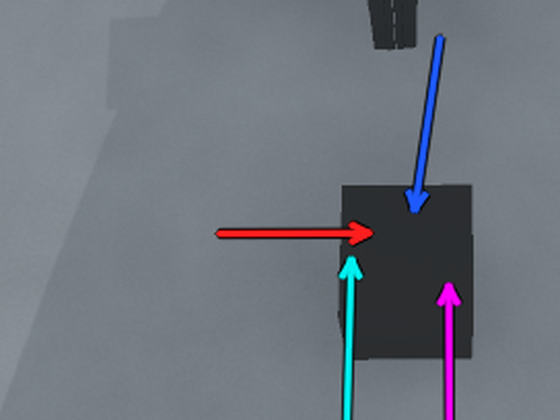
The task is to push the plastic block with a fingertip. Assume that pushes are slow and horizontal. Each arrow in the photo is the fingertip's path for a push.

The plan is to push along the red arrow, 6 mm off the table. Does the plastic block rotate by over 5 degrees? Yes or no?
Yes
